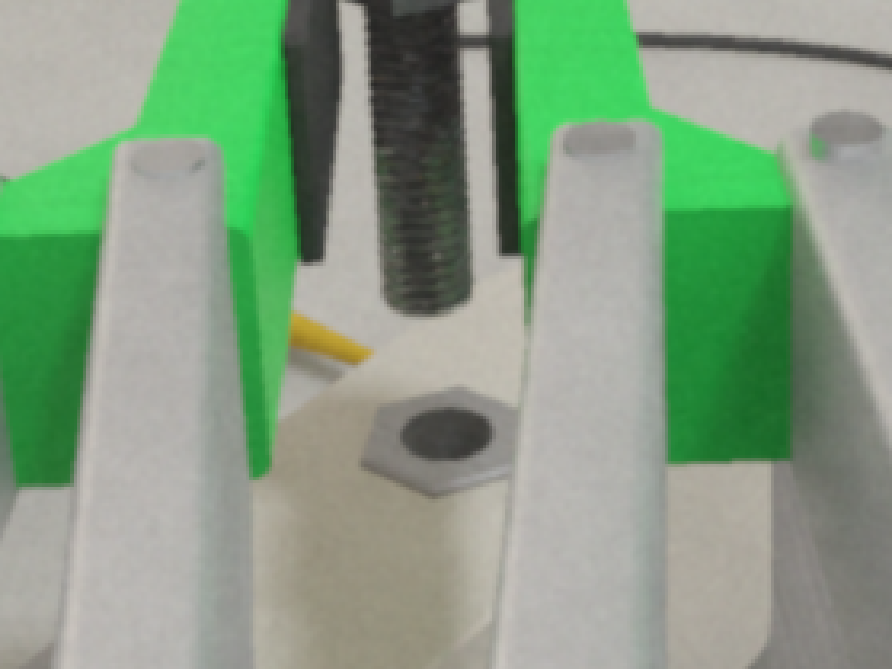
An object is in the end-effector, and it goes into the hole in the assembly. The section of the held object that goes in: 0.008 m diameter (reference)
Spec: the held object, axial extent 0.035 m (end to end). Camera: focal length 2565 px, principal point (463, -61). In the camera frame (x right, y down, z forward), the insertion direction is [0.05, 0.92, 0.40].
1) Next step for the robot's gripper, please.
Shift the object 1 mm right and 11 mm away from the camera. Then push it straight in.
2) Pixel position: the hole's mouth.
(447, 433)
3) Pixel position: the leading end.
(428, 295)
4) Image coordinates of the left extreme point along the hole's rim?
(399, 436)
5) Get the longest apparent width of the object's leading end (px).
91 px
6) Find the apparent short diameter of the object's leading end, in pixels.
48 px
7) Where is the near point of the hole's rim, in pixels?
(448, 461)
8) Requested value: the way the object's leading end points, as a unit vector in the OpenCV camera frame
[0.05, 0.92, 0.40]
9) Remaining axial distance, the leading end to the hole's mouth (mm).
22 mm
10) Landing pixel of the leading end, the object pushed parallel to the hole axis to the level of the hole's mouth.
(440, 508)
